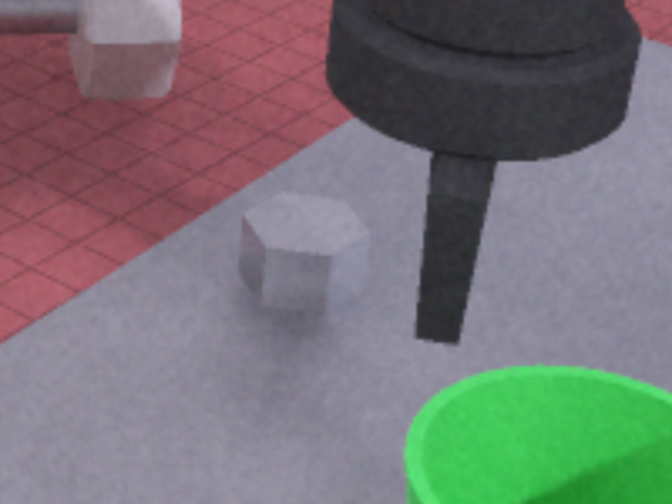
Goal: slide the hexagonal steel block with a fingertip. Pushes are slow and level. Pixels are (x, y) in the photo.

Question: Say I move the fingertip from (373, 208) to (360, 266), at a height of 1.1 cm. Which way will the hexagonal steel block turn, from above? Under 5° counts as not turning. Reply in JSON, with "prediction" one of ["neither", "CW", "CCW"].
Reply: {"prediction": "CW"}

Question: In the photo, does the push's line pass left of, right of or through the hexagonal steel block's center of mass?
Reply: Right of it

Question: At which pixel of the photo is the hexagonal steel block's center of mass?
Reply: (303, 252)

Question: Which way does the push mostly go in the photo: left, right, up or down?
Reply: down
